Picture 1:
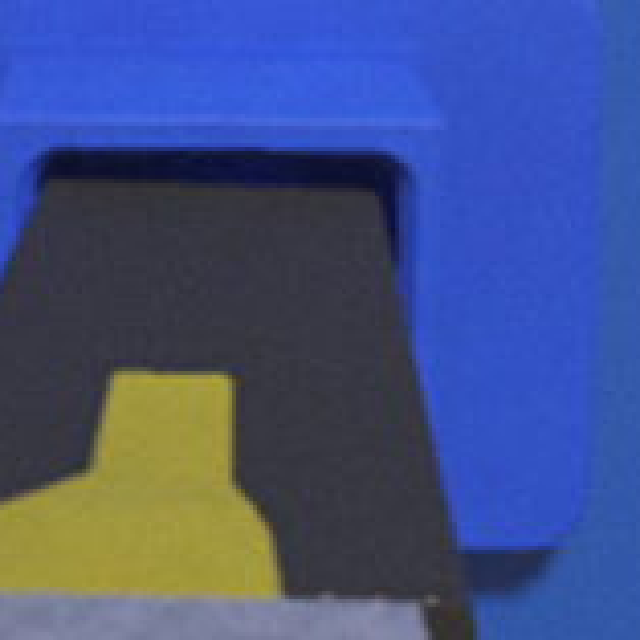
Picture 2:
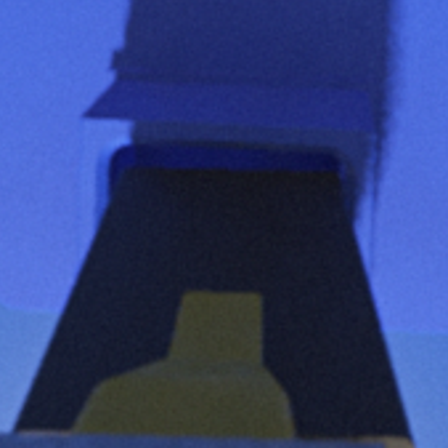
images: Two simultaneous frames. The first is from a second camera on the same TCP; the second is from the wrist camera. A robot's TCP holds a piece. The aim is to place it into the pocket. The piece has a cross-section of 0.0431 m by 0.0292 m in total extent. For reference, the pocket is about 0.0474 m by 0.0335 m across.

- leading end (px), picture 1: (206, 301)
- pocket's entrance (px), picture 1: (216, 293)
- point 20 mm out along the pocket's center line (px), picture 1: (222, 368)
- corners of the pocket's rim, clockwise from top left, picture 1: (33, 161), (403, 164), (396, 424), (26, 424)
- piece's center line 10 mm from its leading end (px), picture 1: (202, 337)
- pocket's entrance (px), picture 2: (223, 237)
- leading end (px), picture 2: (228, 244)
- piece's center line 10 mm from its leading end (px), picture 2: (227, 268)
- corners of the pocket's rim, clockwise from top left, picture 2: (106, 146), (346, 156), (341, 329), (101, 316)
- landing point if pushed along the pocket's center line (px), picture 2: (230, 238)
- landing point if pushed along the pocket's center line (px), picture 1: (205, 292)
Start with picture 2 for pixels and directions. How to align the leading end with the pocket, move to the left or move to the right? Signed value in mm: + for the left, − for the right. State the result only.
+1.4
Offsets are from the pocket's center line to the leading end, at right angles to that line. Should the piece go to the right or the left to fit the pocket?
It should go to the left.
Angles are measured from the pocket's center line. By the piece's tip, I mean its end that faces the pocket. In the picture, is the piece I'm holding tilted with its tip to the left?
Yes
